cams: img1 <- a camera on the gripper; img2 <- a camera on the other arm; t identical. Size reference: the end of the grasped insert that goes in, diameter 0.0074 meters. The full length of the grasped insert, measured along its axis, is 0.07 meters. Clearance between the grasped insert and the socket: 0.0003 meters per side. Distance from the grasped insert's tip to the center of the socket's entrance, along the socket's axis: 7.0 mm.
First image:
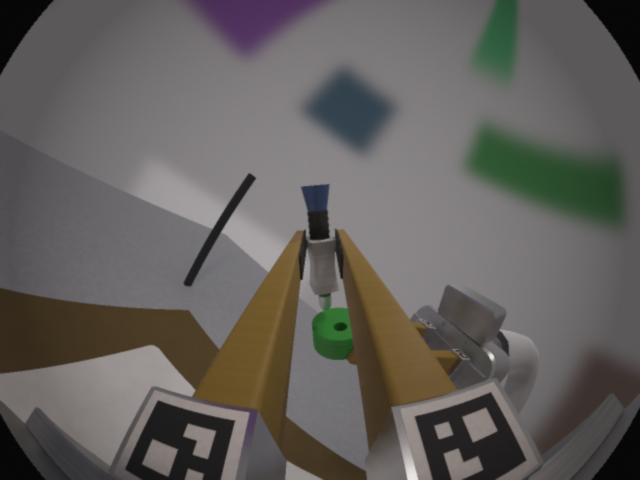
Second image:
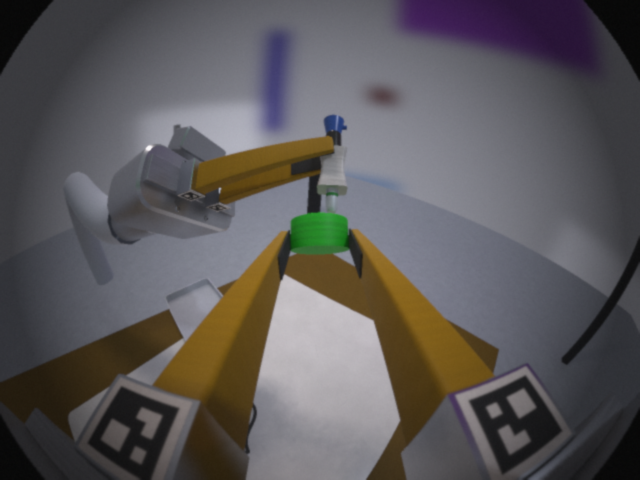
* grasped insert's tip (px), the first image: (325, 307)
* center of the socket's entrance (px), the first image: (340, 326)
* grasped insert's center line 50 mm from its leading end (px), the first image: (318, 223)
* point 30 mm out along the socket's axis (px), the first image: (339, 280)
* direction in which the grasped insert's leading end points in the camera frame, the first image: [0.09, 0.96, 0.25]
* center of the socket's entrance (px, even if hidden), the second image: (312, 221)
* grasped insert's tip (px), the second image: (331, 212)
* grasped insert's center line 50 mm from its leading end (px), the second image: (333, 143)
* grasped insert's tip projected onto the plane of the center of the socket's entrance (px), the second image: (332, 223)
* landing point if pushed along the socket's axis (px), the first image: (326, 317)

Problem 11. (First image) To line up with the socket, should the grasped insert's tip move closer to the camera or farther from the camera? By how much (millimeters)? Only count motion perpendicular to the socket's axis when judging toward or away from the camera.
closer, 9.1 mm

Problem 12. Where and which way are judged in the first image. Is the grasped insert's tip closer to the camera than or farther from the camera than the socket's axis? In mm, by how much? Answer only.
farther, 9.1 mm

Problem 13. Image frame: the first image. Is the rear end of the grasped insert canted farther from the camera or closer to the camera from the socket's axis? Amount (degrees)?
farther, 4°

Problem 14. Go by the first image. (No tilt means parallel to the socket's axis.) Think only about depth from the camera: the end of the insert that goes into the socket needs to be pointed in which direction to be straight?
Away from the camera

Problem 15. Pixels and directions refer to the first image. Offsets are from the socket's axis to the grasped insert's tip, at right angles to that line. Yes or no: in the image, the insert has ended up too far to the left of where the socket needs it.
Yes

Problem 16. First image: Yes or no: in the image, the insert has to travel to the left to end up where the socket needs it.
No

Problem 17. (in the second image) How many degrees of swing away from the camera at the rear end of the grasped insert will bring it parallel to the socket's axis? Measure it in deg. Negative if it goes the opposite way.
-1
